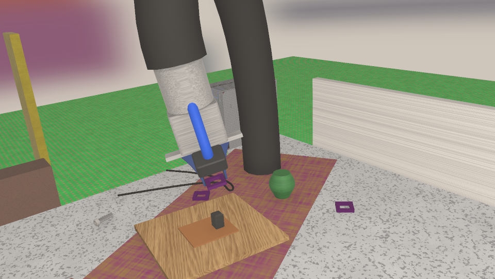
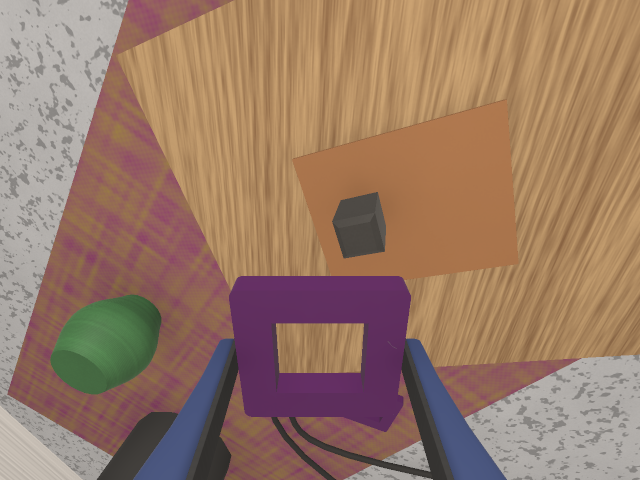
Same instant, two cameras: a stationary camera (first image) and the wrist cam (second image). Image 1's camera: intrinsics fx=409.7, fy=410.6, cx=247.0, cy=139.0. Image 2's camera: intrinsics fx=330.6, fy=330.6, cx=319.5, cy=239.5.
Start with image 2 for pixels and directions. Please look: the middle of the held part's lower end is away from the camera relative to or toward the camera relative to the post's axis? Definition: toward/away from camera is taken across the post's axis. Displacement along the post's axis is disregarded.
toward
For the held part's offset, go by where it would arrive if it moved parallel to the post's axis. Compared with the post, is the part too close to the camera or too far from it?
Too close
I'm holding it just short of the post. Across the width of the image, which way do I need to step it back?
To the right.
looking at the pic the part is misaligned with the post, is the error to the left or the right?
to the left
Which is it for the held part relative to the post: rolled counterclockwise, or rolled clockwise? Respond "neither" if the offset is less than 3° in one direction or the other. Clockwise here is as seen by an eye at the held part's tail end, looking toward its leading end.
clockwise
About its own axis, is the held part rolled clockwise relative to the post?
yes
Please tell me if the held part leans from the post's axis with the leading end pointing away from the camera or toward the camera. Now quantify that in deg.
away, 5°
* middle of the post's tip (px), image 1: (216, 212)
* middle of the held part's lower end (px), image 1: (216, 182)
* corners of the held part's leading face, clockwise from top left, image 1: (205, 181), (223, 175), (227, 184), (208, 190)
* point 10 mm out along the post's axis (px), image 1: (216, 207)
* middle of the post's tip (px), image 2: (358, 239)
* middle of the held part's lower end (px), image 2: (320, 341)
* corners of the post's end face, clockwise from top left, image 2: (338, 228), (369, 221), (377, 250), (346, 255)
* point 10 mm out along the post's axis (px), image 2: (354, 254)
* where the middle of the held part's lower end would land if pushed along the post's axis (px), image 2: (351, 225)
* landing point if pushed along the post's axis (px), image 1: (218, 214)
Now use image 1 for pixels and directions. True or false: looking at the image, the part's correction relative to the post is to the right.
False
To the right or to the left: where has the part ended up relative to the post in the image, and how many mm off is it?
To the right, 2.9 mm
